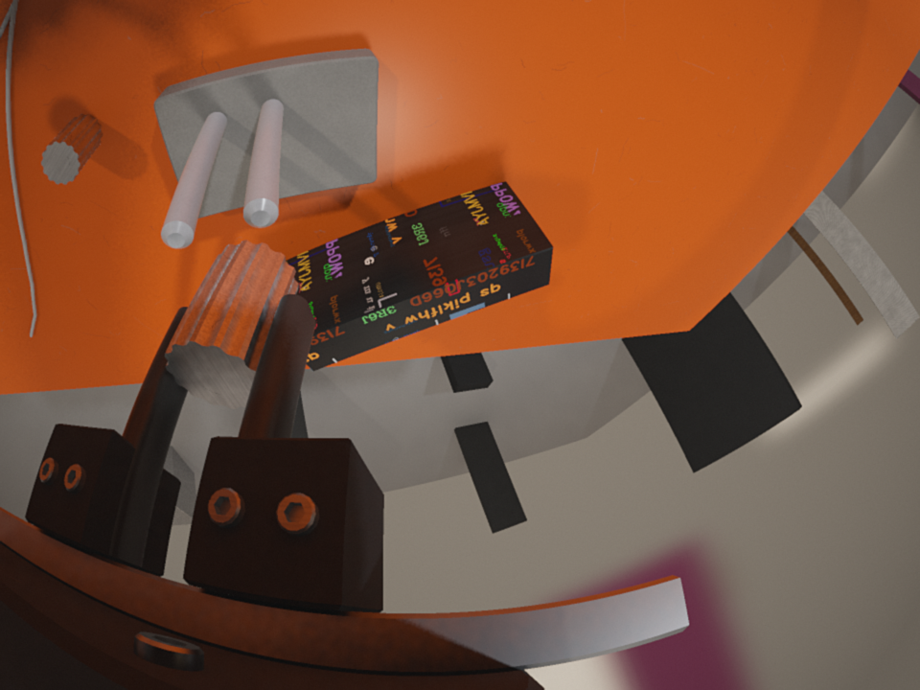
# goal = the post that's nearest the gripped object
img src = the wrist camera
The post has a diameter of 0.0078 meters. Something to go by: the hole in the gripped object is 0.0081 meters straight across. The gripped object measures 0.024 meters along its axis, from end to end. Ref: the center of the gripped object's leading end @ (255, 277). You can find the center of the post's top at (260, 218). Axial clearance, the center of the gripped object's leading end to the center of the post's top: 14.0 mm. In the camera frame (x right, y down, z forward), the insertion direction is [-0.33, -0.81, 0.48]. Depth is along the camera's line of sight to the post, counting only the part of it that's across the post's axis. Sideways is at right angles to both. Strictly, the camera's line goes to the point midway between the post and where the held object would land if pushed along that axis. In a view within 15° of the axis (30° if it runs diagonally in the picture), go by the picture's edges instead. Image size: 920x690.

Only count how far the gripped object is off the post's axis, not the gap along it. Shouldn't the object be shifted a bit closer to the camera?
Yes
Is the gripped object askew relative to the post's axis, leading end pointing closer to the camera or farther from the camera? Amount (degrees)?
2° farther
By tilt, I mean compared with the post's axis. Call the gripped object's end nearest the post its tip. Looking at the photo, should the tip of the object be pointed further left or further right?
It should be pointed further left.
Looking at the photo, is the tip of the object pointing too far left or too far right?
It's pointing too far right.
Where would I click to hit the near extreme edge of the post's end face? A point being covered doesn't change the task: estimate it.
(261, 210)
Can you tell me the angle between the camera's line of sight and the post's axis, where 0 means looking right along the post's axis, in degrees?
36
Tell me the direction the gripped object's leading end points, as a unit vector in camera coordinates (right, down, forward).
[-0.06, -0.76, 0.64]
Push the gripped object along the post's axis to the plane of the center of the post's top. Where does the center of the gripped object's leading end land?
(257, 232)
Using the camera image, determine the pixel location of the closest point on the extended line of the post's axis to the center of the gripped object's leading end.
(258, 263)
